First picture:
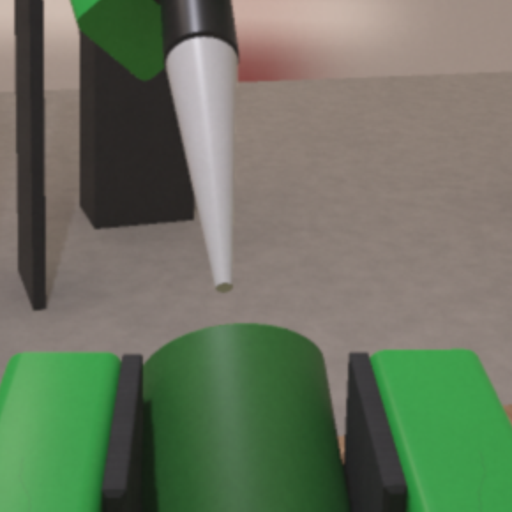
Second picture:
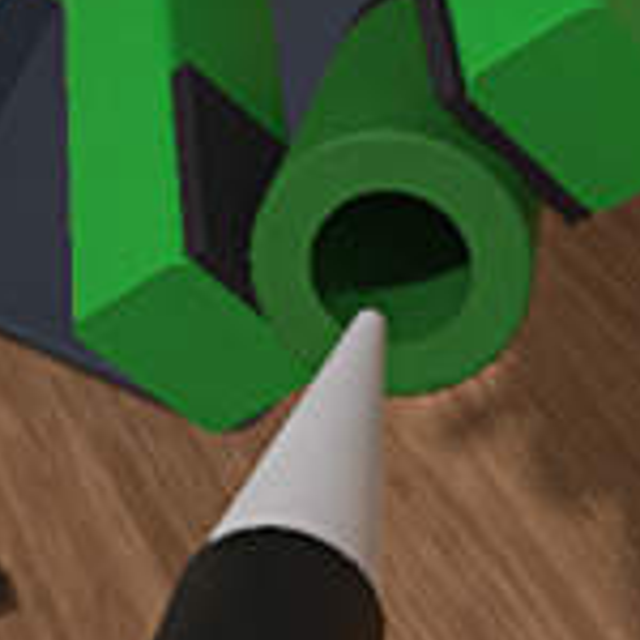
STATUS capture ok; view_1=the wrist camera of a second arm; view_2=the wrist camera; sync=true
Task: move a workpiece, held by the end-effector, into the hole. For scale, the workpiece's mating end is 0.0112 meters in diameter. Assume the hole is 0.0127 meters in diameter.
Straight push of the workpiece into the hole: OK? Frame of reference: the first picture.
Yes. It's lined up and straight, so slide it straight in.
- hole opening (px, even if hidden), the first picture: (232, 371)
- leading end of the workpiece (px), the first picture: (224, 287)
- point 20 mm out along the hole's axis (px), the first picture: (218, 234)
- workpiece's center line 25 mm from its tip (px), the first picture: (209, 140)
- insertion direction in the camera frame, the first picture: [0.10, 0.70, -0.71]
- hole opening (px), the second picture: (390, 267)
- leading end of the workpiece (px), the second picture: (370, 324)
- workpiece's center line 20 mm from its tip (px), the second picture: (332, 446)
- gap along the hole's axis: 11.5 mm
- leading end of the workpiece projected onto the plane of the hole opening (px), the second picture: (388, 266)
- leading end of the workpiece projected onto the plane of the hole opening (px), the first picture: (232, 370)
